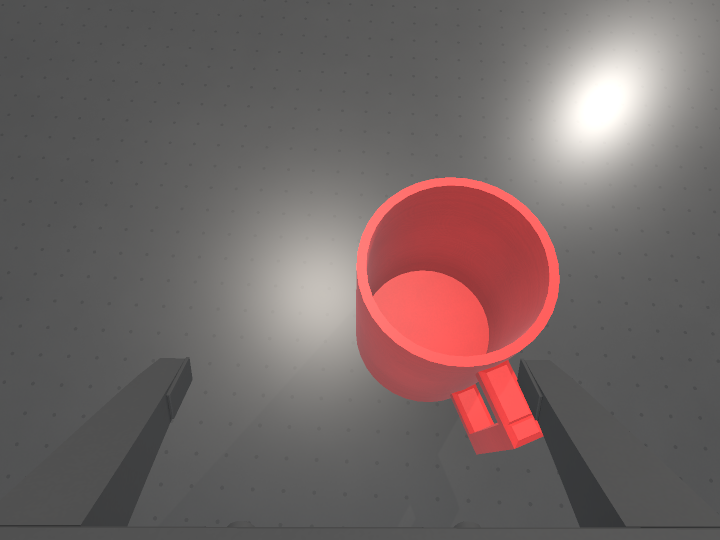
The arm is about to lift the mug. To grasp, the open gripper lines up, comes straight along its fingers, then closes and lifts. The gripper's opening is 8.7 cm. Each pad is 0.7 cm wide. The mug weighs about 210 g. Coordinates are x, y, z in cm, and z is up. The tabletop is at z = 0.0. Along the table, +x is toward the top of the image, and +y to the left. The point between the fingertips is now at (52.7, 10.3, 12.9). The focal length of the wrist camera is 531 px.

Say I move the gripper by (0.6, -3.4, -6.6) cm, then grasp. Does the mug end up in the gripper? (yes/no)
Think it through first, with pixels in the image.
Open fingertips: (331, 383) and (556, 384)
Their height above the table: 6.3 cm
Way in: clear.
The fingers overlap it by 2.9 cm from their tips.
Width at the pads: 2.5 cm
Once gripped, the pads press on it head-on.
Weight: about 210 g
Center of mass: (442, 321)
The pads can hold that.
Answer: yes

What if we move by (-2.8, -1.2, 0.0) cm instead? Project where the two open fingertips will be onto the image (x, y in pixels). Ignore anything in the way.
(228, 482) and (579, 483)

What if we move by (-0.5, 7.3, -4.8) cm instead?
(17, 408) and (269, 409)
